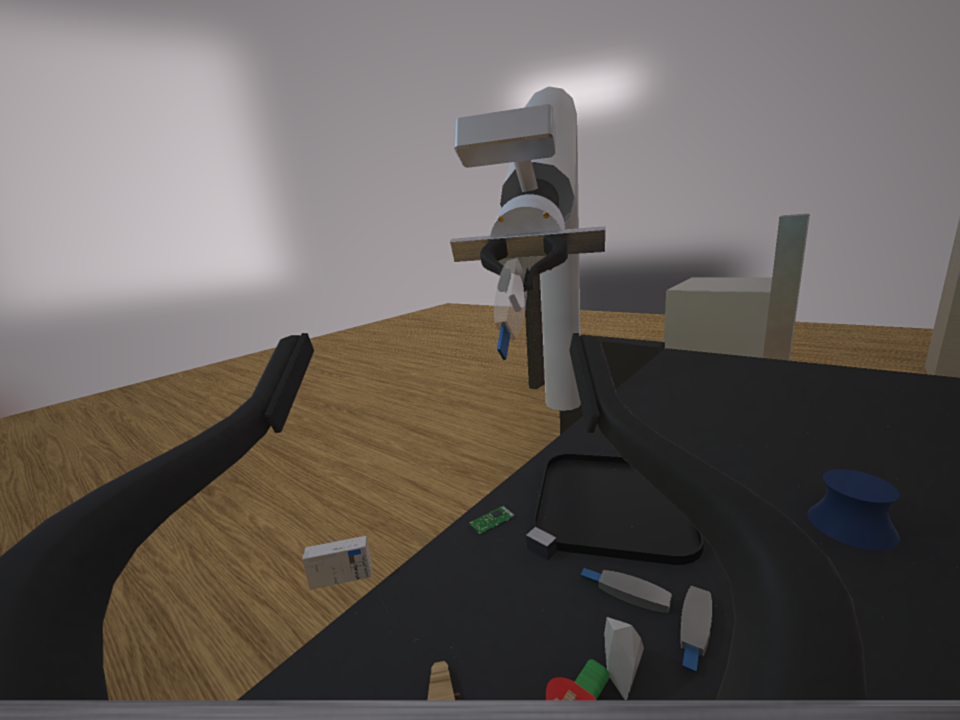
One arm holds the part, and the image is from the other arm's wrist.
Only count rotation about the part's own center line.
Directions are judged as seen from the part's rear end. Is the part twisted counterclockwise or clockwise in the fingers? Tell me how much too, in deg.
clockwise, 14°
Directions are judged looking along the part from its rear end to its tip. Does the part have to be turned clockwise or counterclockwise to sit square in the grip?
counterclockwise
